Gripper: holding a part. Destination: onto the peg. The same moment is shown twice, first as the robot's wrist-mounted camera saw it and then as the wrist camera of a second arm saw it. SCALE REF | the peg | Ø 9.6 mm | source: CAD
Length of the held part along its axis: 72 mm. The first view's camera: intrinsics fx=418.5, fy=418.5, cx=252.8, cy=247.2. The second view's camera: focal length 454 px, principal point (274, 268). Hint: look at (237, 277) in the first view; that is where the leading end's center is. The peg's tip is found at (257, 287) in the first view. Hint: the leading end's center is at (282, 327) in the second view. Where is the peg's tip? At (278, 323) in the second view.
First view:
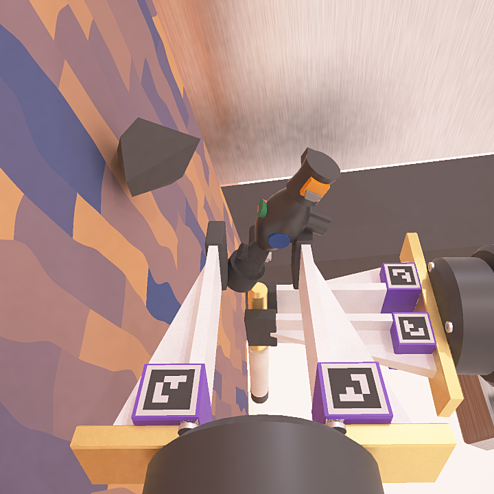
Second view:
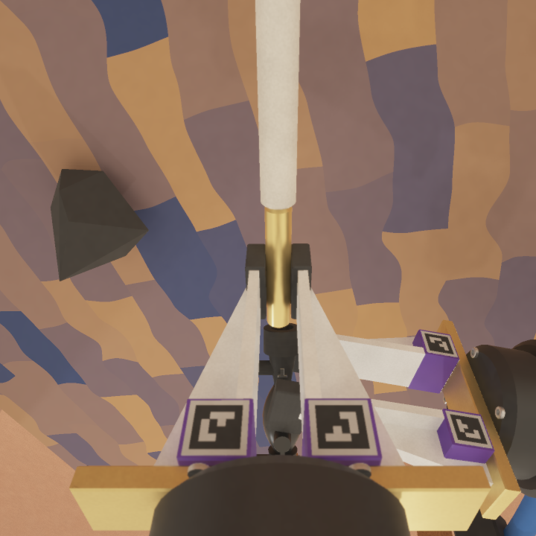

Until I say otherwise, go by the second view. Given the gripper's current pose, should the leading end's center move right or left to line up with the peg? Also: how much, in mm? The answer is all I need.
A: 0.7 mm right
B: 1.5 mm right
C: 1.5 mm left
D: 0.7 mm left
C
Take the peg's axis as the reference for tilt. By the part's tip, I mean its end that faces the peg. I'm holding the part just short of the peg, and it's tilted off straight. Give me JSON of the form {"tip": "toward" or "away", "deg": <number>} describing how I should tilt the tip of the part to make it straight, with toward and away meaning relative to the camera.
{"tip": "toward", "deg": 27}
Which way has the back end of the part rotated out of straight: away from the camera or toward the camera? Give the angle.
Toward the camera, 27°
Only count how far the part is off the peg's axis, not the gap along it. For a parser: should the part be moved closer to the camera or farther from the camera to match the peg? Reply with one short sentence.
It should be moved closer to the camera.
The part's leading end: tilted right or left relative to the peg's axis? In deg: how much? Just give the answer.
0 deg
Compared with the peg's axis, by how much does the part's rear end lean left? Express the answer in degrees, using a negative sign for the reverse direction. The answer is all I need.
0
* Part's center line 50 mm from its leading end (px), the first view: (291, 206)
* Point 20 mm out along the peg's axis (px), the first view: (256, 261)
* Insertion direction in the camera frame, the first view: [0.02, 0.66, 0.75]
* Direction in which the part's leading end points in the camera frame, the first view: [-0.43, 0.58, 0.69]
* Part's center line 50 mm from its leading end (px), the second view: (282, 432)
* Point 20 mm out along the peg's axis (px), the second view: (278, 357)
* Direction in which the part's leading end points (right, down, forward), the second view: [-0.01, -0.99, -0.14]
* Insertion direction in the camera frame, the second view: [-0.01, -0.82, -0.57]
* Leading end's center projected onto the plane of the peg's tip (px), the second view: (282, 309)
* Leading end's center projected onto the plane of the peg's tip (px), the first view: (238, 289)
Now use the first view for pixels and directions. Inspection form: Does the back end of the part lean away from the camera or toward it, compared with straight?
The back end leans 3° toward the camera.
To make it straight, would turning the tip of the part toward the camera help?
Yes
